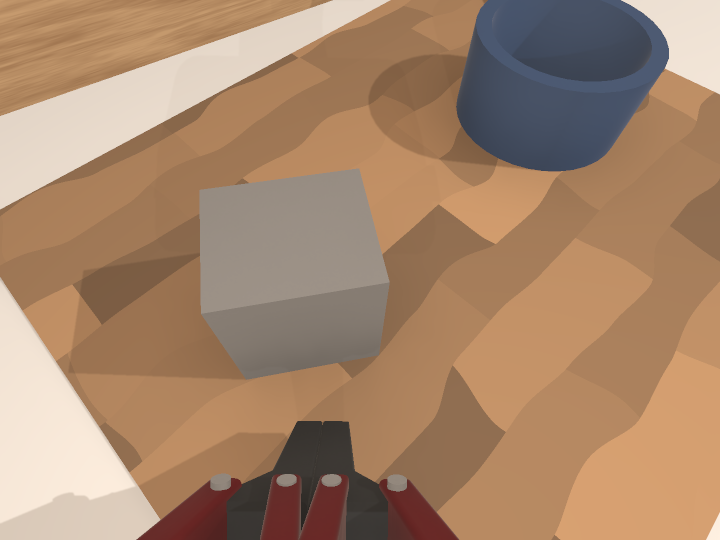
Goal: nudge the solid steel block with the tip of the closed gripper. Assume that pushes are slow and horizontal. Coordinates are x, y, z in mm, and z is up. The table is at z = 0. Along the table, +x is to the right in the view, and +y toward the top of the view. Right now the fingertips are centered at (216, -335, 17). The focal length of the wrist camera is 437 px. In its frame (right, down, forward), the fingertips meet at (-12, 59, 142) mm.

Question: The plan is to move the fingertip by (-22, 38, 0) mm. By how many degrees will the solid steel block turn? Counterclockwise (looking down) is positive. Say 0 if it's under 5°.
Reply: -20
